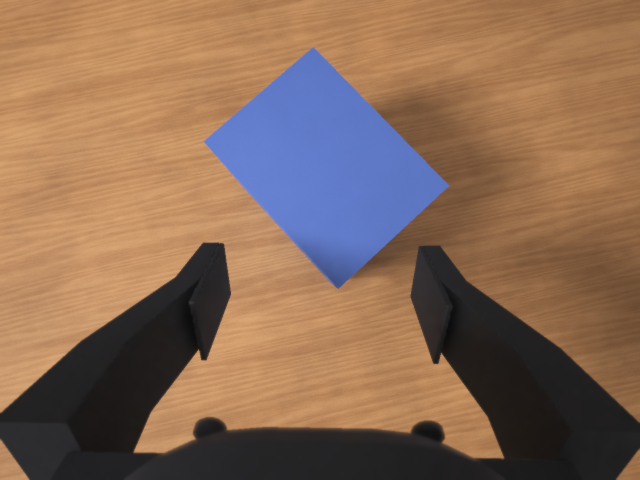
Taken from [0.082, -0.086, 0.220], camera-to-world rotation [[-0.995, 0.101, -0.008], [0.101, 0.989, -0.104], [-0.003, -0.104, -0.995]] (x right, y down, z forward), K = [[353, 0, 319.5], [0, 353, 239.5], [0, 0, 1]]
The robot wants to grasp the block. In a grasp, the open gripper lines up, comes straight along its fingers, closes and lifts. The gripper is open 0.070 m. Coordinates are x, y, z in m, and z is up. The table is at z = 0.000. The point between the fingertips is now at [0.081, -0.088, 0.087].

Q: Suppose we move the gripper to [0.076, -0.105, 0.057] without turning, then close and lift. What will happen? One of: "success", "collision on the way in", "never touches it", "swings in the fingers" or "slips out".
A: collision on the way in

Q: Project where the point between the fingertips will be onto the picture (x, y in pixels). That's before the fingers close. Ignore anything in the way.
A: [329, 235]

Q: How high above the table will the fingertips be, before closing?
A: 0.057 m
